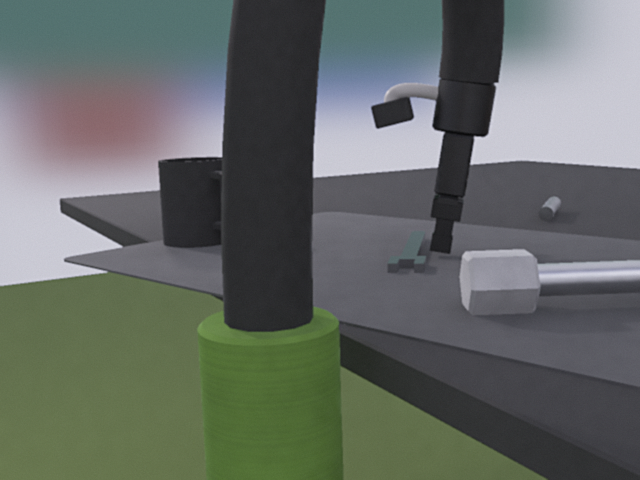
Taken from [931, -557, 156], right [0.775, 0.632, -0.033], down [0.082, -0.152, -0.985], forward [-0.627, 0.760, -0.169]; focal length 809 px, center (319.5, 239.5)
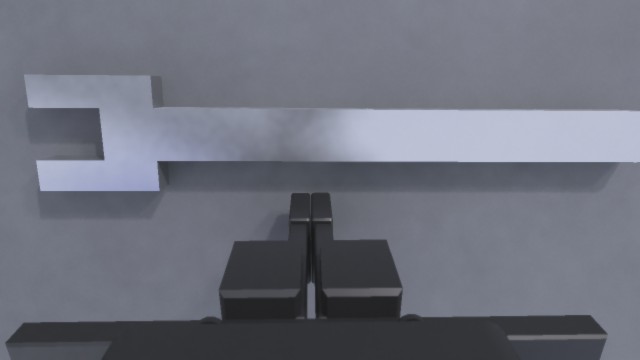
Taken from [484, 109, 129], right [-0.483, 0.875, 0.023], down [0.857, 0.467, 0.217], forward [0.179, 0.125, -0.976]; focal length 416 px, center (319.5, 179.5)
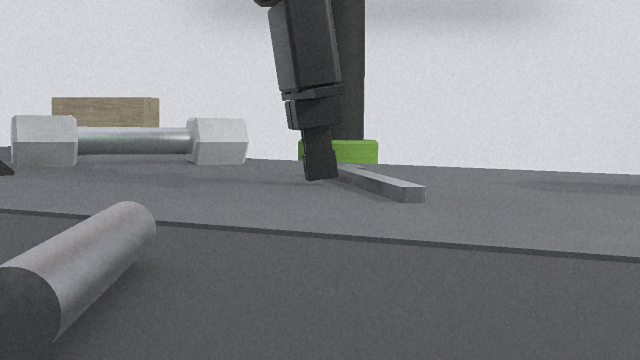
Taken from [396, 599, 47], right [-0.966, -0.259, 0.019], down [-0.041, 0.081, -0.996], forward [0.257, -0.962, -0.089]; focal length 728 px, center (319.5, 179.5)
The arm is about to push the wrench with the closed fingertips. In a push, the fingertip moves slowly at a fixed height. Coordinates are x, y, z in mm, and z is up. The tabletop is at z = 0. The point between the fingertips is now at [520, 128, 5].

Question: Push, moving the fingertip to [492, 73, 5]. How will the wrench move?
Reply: It slides, and turns clockwise by about 20° (seen from above).
